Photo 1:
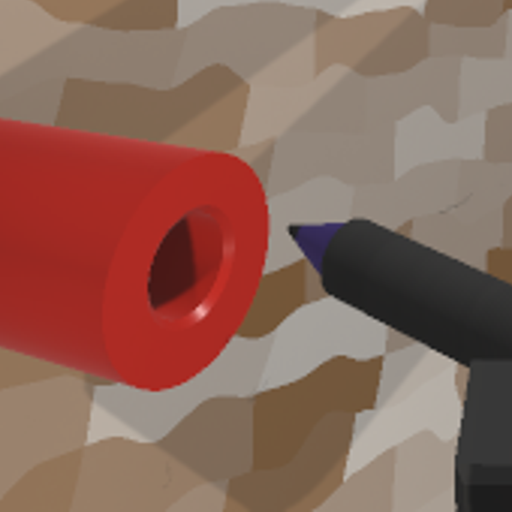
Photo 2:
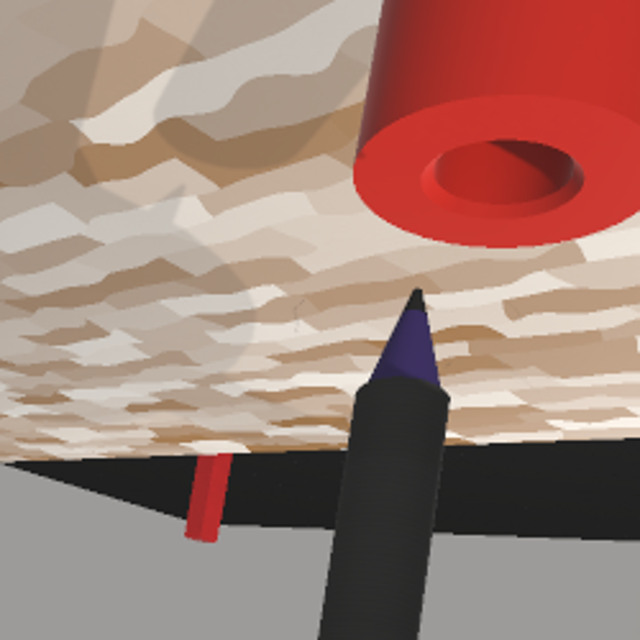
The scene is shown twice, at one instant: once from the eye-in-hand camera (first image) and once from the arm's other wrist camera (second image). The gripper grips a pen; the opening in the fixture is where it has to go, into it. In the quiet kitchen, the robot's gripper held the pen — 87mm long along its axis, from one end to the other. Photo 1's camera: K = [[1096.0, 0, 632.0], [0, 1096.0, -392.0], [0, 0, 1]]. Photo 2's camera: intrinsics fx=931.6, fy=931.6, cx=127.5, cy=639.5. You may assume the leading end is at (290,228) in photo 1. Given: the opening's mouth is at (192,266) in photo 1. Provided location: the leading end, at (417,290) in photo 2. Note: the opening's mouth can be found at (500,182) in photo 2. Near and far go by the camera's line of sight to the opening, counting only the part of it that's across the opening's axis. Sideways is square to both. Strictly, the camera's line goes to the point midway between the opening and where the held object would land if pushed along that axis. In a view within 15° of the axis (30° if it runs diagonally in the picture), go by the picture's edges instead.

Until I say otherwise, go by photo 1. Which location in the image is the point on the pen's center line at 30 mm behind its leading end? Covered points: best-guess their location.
(475,318)

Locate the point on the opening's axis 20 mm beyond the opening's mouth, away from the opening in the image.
(328,296)

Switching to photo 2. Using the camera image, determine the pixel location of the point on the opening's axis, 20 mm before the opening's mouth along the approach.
(456,428)

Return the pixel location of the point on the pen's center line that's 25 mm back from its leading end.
(379,556)

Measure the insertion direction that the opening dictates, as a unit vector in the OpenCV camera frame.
[0.17, -0.98, -0.01]

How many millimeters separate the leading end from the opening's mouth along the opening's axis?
6 mm

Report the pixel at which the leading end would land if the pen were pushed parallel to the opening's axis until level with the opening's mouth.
(429,223)

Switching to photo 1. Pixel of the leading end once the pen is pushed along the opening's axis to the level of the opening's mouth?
(251,221)

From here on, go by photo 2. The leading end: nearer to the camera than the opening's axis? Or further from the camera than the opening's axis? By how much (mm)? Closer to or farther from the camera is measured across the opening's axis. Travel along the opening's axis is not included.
further, 7 mm

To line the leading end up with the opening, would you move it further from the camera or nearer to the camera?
nearer

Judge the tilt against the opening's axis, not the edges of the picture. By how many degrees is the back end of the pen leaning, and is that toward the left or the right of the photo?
2°, toward the right.

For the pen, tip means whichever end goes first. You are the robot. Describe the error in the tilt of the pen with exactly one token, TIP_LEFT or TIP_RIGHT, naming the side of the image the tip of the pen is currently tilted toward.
TIP_LEFT

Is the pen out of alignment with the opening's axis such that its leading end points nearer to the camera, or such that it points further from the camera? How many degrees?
further, 10 degrees

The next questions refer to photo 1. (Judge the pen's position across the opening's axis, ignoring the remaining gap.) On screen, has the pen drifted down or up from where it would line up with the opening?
Up

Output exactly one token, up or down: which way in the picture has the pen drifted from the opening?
up
